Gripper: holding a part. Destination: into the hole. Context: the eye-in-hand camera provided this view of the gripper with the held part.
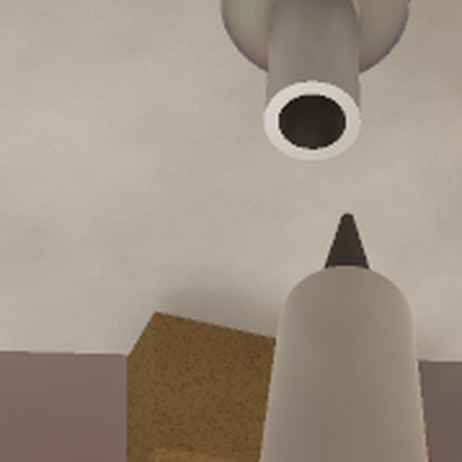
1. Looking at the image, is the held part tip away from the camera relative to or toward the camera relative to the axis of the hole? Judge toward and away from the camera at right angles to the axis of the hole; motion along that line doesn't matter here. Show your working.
Tip at (347, 218), hole at (312, 122)
Gap along the axis ≈ 27.8 mm
Pushed straight in, it lands at (345, 110)
Its miss has a component of 11.2 px toward the camera
Scale that way ≈ 4.88 px/mm
Offset = 11.2 / 4.88 = 2.3 mm
Answer: toward

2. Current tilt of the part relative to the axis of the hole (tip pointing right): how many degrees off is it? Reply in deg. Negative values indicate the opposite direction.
+1

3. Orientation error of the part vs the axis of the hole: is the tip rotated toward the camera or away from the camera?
away
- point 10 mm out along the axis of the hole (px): (311, 158)
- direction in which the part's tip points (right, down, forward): [0.02, -0.42, 0.91]
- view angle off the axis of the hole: 35°
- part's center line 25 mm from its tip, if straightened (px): (349, 343)
